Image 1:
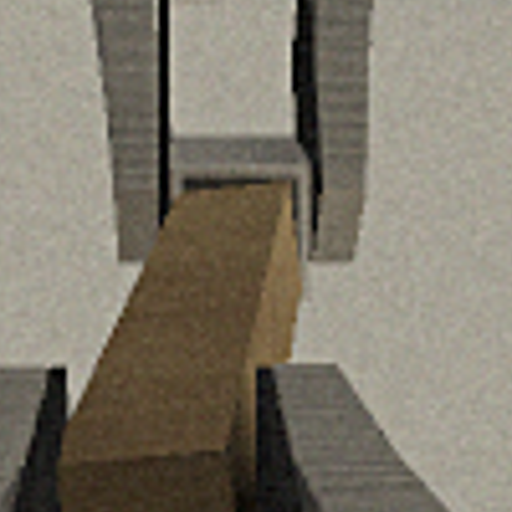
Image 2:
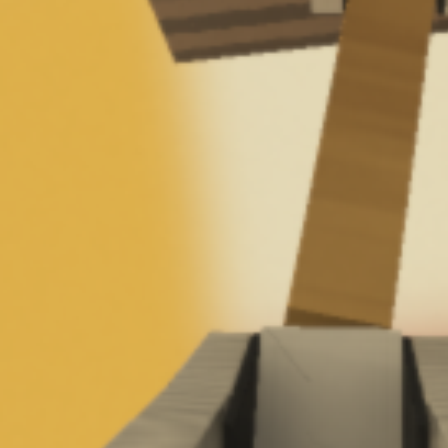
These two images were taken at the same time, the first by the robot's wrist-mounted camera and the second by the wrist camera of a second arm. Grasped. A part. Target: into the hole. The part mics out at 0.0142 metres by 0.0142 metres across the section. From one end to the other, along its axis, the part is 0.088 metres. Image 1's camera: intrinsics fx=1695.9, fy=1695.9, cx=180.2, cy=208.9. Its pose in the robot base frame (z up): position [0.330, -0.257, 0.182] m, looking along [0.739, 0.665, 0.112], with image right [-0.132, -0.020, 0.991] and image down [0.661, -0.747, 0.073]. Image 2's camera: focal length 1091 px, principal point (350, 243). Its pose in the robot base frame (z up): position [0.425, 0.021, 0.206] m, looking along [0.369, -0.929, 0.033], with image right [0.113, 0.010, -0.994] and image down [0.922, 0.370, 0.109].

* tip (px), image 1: (240, 240)
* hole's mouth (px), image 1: (240, 234)
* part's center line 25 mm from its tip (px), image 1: (222, 298)
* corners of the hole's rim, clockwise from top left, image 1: (181, 176), (299, 175), (299, 291), (182, 292)
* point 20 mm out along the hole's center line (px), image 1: (247, 265)
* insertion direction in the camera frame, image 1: [0.00, -0.17, 0.99]
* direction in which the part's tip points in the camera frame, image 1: [0.12, -0.25, 0.96]
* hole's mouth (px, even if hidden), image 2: (331, 354)
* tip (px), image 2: (332, 342)
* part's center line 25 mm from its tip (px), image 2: (356, 199)
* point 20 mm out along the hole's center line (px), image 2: (334, 229)
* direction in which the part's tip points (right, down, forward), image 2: [-0.13, 0.81, -0.57]
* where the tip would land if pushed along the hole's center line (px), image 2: (332, 355)
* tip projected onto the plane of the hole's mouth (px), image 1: (239, 237)
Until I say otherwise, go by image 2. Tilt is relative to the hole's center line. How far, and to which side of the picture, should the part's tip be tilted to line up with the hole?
7° to the right
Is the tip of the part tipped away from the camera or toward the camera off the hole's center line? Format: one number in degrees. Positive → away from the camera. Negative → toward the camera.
-5
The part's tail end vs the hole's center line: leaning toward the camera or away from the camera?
away
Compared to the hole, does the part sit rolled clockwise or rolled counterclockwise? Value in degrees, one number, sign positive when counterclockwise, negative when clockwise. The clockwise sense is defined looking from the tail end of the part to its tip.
+7
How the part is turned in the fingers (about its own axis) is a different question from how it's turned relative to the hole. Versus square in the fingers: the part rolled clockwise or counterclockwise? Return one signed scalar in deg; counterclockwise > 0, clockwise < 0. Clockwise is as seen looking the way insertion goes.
+8
